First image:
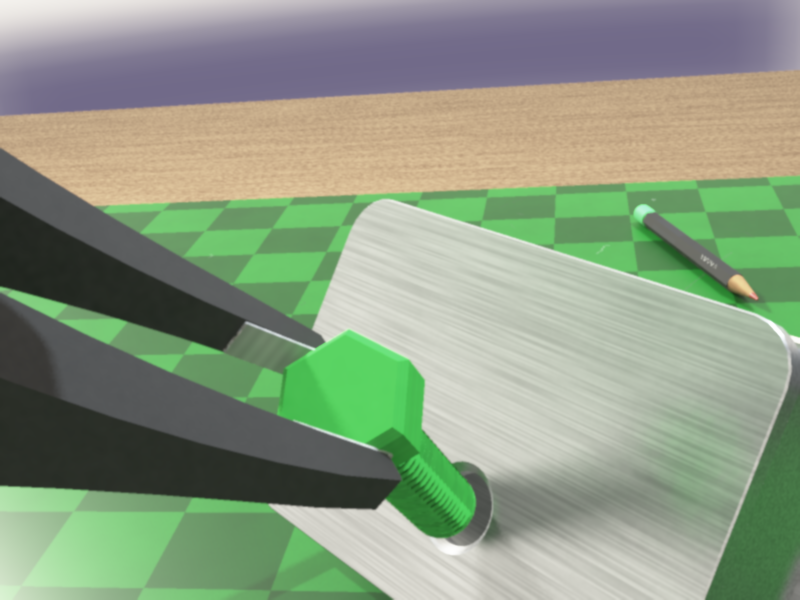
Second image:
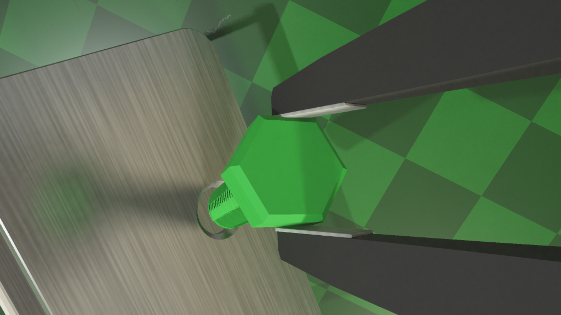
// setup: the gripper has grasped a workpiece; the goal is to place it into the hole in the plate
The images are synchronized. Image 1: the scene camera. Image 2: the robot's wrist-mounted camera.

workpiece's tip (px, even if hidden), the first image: (443, 505)
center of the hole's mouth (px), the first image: (457, 507)
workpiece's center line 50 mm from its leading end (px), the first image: (367, 427)
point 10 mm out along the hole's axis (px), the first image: (428, 501)
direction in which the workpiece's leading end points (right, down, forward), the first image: [0.33, 0.46, 0.83]
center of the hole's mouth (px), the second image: (220, 210)
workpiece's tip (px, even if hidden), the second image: (229, 206)
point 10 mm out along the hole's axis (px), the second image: (238, 209)
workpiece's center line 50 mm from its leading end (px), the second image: (272, 179)
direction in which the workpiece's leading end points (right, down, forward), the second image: [-0.32, 0.24, 0.92]
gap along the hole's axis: 5.8 mm
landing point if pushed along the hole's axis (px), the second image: (219, 207)
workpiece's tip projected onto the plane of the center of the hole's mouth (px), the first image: (460, 509)
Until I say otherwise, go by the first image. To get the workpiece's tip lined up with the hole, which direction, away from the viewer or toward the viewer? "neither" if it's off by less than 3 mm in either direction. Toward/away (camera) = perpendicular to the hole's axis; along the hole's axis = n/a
neither
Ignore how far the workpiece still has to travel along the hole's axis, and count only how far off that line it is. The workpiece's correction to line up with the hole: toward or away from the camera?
Away
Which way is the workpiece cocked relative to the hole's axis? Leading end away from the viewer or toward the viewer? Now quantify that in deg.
away, 22.5 degrees
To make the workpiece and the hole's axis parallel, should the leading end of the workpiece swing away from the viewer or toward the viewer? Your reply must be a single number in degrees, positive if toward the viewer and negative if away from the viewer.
22.5
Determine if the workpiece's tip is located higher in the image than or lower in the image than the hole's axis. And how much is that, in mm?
lower, 0.3 mm
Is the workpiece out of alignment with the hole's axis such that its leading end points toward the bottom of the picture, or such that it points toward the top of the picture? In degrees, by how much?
down, 13.7 degrees
